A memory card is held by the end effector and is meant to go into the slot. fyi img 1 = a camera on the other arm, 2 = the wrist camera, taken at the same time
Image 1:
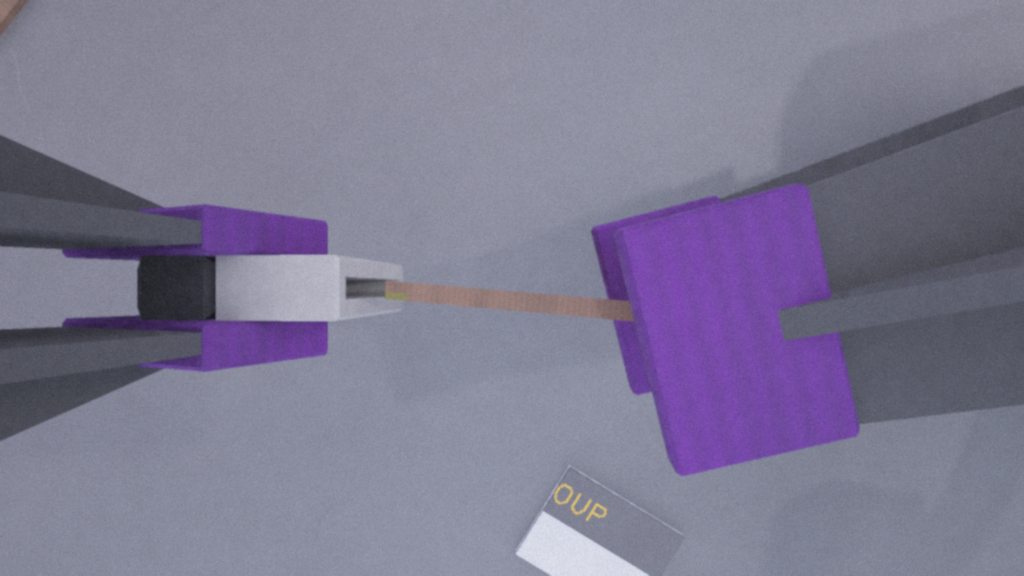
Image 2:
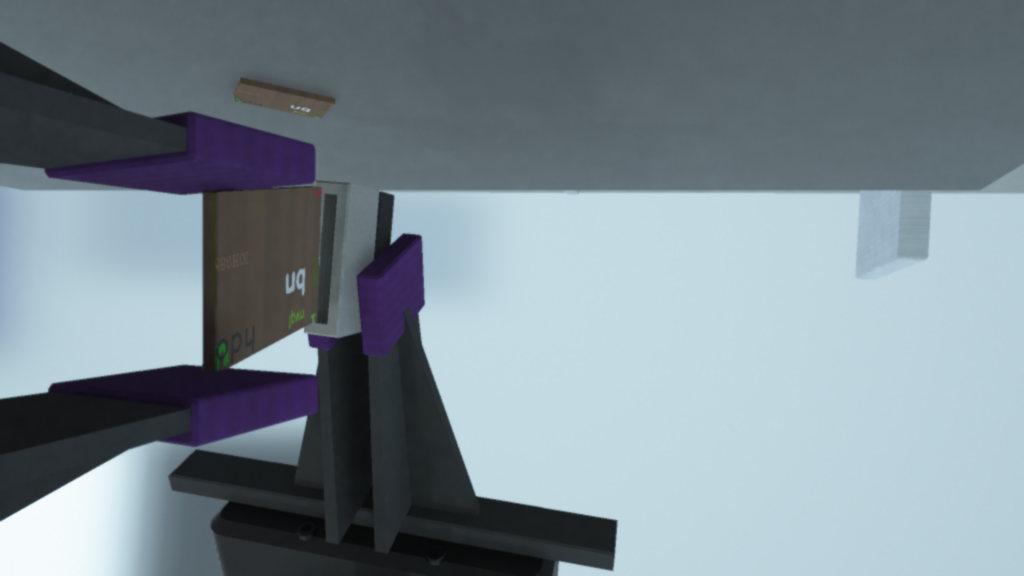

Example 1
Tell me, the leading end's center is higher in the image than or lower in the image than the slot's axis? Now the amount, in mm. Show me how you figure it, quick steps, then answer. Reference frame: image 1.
Leading end at (419, 291), slot at (376, 288)
Gap along the axis ≈ 5.6 mm
Pushed straight in, it lands at (378, 291)
Its miss has a component of 3.6 px down in the image
Scale that way ≈ 7.54 px/mm
Offset = 3.6 / 7.54 = 0.5 mm
=> lower, 0.5 mm

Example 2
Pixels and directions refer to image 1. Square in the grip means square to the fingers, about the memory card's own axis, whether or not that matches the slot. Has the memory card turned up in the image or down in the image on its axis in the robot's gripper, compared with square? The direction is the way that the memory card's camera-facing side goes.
up

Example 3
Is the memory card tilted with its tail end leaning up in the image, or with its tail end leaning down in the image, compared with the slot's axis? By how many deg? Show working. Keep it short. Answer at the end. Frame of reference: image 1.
Leading end at (419, 291)
20 mm back along its center line: (570, 304)
If it were straight, that would be at (571, 291)
The difference has a component of 12.7 px down in the image
At about 7.79 px/mm, that's 12.7 / 7.79 = 1.6 mm
Its tail end leans asin(1.6 / 20) = 5° that way, so its leading end points up in the image
=> down, 5°

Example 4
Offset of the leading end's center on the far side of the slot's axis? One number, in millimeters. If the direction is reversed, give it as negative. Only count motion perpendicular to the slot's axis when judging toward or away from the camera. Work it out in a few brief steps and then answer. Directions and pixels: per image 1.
Image 1: leading end at (419, 291), slot at (376, 288)
Image 2: leading end at (314, 254), slot at (326, 259)
Let g be the gap along the axis, d the offset away from image 1's camera, and s the offset downward in image 1
s ≈ 0.5 mm
In image 1 it looks 5.6 mm out along the axis: 0.96 g + 0.28 d = 5.6
In image 2 it looks -0.8 mm across the axis (down is positive): -1.0 d + 0.09 s = -0.8
Solving: g = 5.6 mm, d = 0.8 mm
=> 0.8

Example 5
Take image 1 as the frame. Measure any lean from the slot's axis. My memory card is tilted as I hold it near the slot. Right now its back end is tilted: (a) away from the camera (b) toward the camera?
b

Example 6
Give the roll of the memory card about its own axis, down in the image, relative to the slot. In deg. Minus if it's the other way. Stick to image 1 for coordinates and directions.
-1
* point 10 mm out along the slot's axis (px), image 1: (451, 288)
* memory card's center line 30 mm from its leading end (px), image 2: (218, 282)
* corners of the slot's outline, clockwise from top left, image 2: (324, 193), (337, 194), (327, 324), (314, 322)
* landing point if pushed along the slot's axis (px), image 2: (328, 254)

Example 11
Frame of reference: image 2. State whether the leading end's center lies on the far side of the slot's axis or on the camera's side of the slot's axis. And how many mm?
camera's side, 0.6 mm
